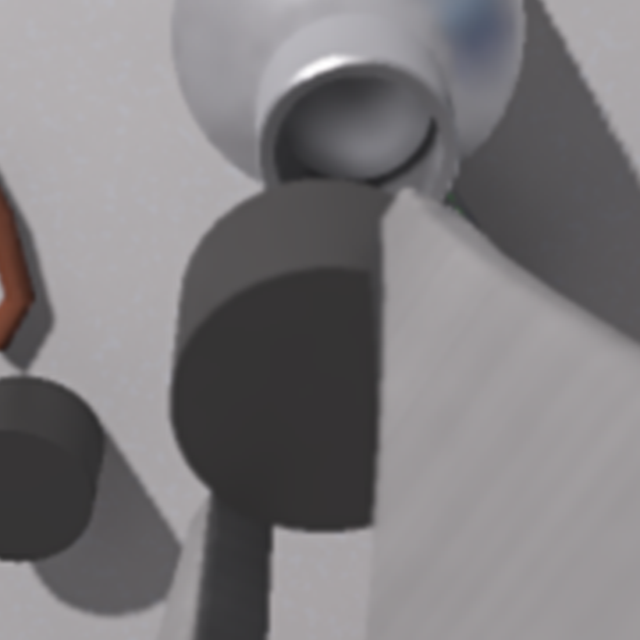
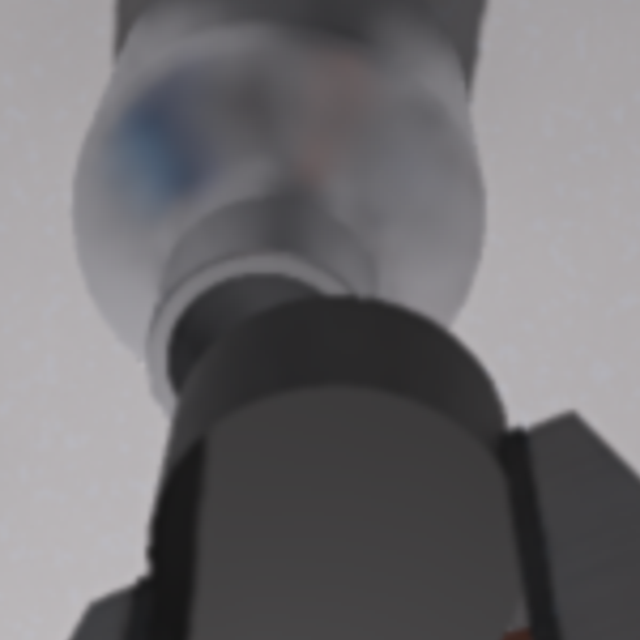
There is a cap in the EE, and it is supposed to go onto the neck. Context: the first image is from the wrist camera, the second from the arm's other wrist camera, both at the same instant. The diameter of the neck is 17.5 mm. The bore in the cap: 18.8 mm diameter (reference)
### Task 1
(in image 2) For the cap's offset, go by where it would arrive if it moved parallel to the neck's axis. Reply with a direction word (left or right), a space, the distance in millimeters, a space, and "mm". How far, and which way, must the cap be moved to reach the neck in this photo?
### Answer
left 5 mm
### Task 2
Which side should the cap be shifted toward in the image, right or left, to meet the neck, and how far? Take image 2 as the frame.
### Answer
Left, 5 mm
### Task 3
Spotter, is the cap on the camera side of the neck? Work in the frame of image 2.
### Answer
Yes
